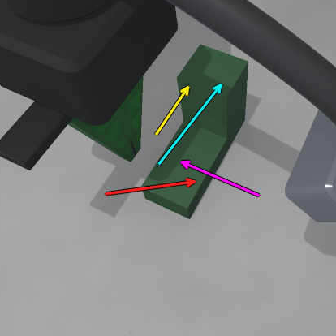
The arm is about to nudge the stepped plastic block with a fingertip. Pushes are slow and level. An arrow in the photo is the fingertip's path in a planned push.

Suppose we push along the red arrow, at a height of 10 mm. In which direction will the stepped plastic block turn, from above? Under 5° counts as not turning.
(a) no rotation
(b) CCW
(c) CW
b
